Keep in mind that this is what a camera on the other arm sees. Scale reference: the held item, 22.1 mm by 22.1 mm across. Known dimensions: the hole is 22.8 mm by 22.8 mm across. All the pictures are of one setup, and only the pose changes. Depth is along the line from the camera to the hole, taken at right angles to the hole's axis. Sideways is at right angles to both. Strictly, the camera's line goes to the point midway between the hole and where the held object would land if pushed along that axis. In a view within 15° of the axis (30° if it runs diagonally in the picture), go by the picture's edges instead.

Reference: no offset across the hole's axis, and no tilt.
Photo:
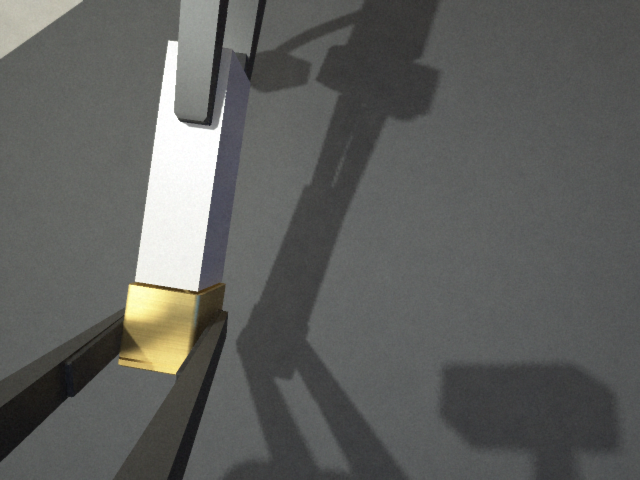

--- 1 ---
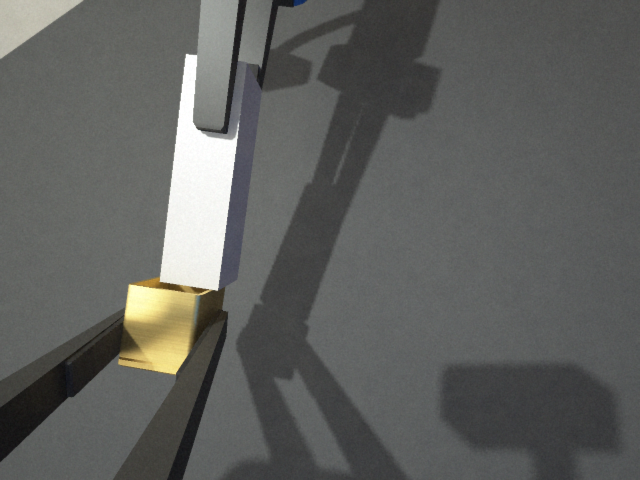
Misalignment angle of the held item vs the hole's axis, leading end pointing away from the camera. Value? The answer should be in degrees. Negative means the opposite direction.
1.6

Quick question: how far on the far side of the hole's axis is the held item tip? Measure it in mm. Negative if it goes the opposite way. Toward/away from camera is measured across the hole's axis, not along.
6

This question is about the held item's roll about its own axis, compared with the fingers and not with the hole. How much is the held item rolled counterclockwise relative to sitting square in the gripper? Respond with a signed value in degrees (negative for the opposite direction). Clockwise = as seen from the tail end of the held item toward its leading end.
0.0

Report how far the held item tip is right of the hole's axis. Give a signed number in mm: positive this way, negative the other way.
7

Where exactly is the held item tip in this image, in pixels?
(202, 280)

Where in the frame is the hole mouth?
(182, 283)

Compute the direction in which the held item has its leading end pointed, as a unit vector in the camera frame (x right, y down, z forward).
[-0.14, 0.99, 0.05]

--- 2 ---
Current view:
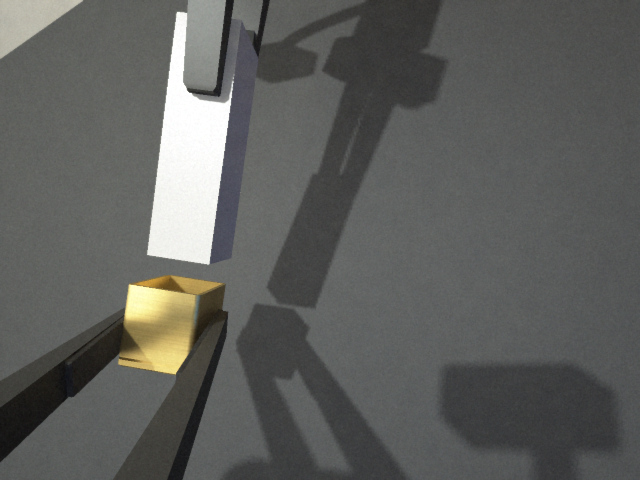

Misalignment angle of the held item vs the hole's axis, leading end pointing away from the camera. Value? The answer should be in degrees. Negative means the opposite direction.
1.5

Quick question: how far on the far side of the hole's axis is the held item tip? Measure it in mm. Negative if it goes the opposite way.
1

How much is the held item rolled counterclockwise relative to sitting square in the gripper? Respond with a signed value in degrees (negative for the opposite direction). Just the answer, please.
0.0

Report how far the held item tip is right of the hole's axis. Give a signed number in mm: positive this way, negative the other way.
2

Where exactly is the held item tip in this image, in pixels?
(193, 256)

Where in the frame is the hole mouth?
(182, 283)

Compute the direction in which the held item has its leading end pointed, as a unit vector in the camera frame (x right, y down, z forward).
[-0.15, 0.99, 0.04]

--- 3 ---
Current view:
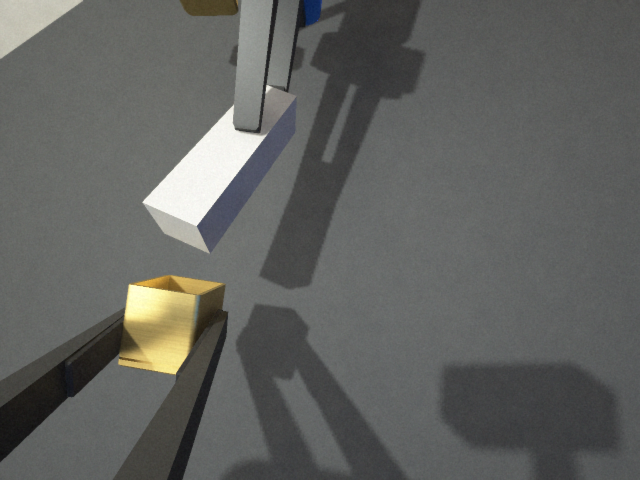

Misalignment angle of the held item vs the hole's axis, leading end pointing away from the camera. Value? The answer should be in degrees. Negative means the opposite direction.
-22.3

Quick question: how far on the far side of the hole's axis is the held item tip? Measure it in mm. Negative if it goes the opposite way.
4

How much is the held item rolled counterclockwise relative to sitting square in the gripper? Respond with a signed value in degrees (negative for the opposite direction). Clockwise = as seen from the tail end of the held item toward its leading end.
-4.5

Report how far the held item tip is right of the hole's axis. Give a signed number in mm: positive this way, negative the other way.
-4

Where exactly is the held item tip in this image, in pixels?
(178, 230)

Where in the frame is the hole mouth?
(182, 283)

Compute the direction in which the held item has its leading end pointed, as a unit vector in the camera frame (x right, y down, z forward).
[-0.39, 0.79, -0.48]

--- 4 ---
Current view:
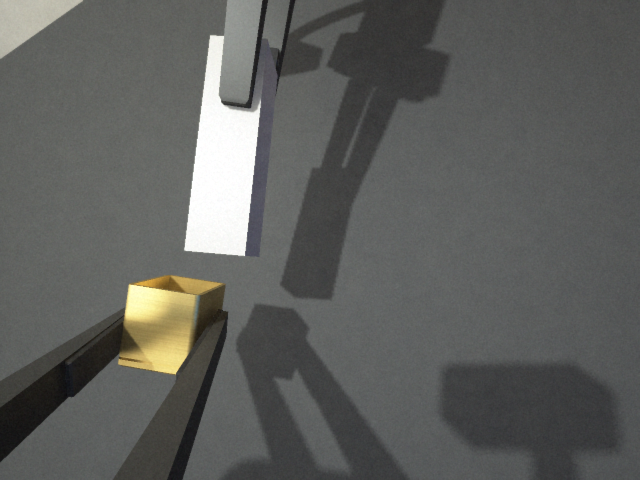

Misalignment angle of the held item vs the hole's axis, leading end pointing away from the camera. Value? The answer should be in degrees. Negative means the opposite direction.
-6.1

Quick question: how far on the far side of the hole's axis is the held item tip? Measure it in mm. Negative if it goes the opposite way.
1

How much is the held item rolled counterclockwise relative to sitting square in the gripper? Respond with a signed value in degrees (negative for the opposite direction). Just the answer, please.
0.2

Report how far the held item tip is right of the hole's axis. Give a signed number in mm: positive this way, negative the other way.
14

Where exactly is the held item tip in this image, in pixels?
(225, 254)

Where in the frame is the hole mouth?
(182, 283)

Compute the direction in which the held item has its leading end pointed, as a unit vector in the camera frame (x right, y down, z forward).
[-0.09, 0.99, -0.07]
